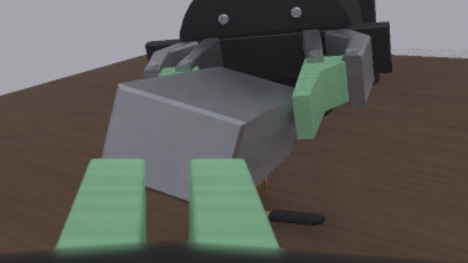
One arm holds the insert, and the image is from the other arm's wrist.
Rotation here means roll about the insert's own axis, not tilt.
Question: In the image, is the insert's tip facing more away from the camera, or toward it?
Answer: Toward
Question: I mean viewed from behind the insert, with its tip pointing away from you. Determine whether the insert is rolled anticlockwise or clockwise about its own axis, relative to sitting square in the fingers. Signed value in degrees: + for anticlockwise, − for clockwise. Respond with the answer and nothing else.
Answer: 19
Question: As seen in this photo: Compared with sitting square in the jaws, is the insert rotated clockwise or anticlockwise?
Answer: Clockwise
